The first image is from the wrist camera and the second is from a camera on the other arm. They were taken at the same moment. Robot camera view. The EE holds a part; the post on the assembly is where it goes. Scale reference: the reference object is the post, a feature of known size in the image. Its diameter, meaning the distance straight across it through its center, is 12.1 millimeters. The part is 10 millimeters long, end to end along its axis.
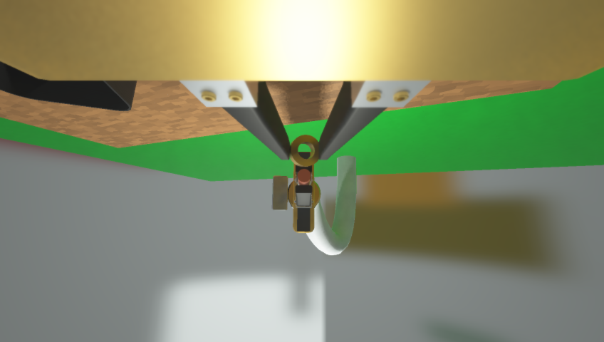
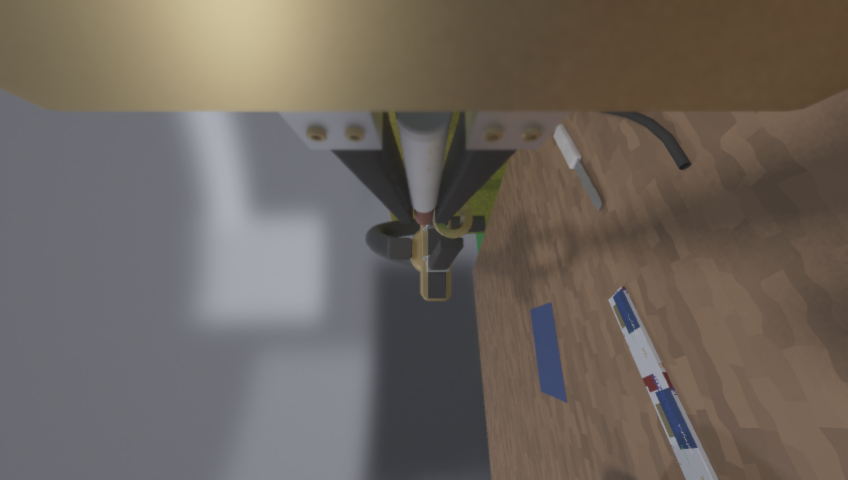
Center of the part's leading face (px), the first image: (303, 151)
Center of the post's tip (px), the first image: (304, 175)
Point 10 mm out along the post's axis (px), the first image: (304, 173)
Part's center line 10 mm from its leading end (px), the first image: (306, 150)
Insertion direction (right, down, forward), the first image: [0.01, 0.18, 0.98]
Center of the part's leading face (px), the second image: (454, 219)
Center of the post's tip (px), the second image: (423, 216)
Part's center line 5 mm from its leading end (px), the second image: (452, 218)
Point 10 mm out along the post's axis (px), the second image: (423, 219)
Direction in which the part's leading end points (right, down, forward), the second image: [0.14, 0.13, -0.98]

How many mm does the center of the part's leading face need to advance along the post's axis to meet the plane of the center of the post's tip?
Unclear at this size: roughly 0 to 10 mm. A closer look would settle it.
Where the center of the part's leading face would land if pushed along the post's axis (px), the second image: (454, 217)
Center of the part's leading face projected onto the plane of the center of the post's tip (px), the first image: (303, 153)

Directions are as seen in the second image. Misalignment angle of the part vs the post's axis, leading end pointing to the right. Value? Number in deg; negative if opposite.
8

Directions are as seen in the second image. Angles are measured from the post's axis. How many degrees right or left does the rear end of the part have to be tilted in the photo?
8° right.

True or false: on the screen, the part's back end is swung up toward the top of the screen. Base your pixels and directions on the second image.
True

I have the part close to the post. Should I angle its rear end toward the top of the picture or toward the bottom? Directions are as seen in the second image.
Bottom

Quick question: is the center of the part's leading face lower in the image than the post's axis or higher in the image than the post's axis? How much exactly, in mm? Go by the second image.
Lower, 1.0 mm
